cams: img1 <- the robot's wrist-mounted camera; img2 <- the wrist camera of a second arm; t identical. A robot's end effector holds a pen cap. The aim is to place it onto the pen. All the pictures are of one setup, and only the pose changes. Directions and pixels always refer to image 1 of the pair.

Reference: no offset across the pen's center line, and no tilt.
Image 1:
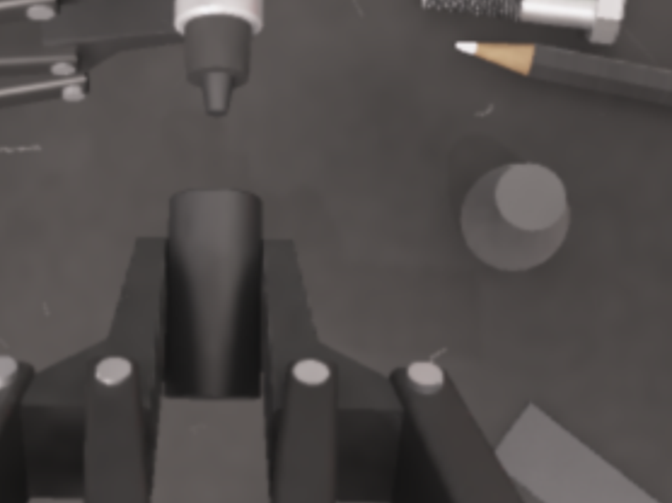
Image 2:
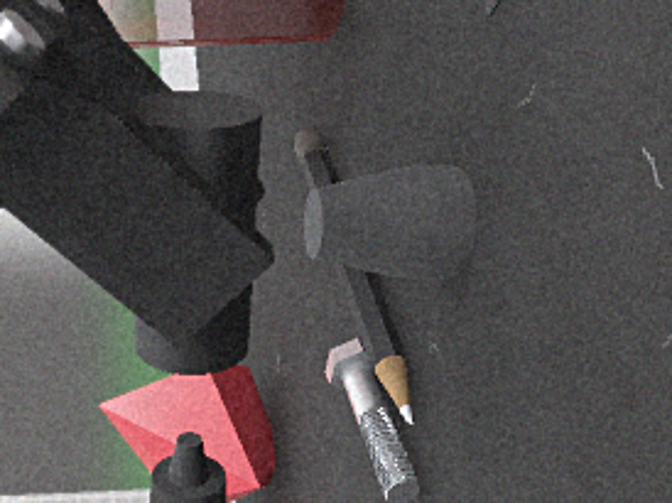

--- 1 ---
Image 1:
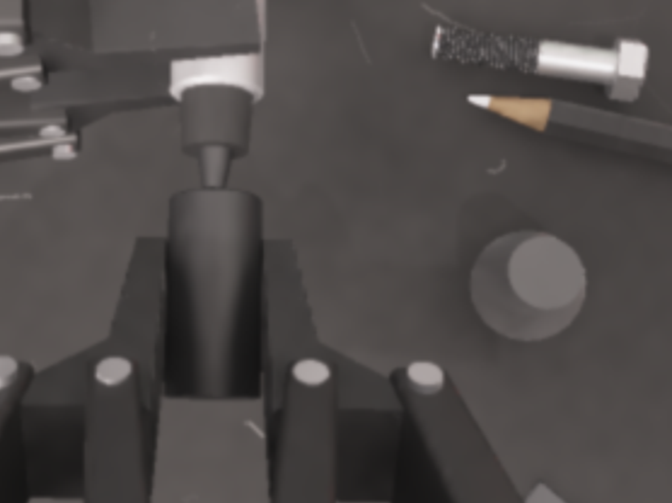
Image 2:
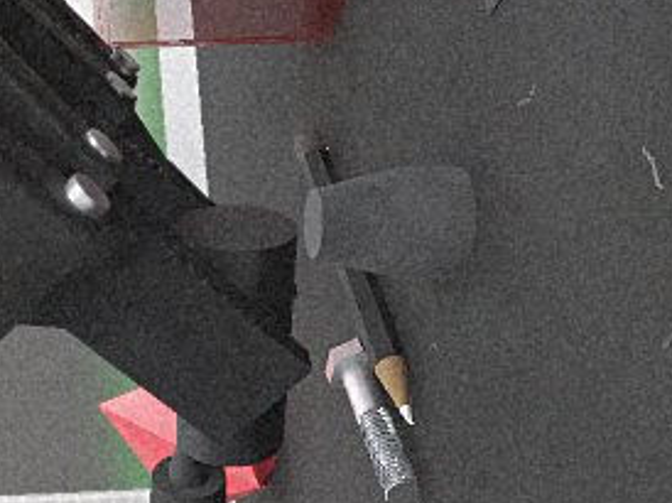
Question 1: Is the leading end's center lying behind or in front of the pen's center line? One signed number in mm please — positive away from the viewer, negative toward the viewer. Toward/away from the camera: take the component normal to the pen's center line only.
6
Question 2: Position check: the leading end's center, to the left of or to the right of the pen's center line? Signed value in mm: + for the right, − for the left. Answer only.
0
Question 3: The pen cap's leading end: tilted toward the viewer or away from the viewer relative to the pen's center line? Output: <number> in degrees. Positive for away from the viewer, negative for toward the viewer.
1
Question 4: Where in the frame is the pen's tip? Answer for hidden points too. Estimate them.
x=213, y=189

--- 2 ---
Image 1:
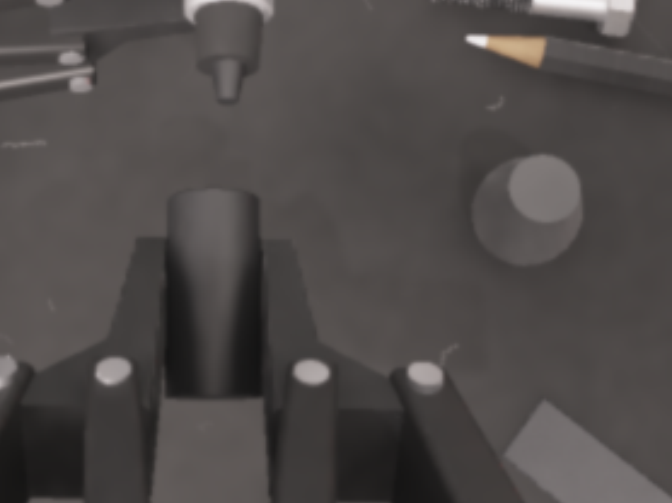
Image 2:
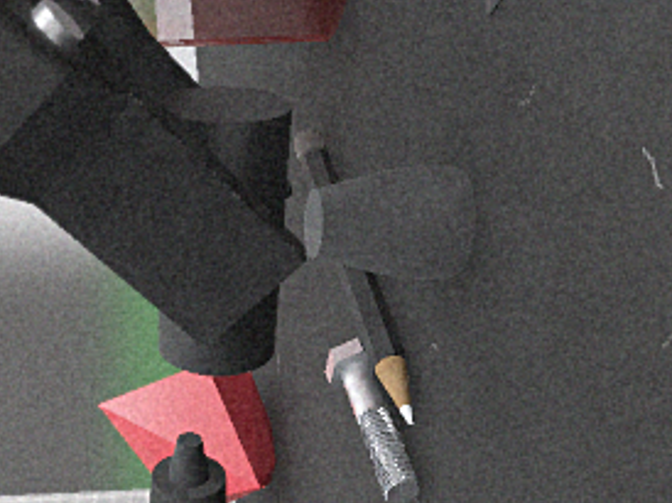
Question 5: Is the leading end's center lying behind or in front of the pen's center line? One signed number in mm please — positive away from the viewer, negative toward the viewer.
3
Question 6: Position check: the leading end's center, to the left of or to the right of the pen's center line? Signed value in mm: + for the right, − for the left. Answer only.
-2
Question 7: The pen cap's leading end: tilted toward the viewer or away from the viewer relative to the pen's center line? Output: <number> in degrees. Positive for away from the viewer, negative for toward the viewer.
0
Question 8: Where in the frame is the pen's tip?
x=227, y=101
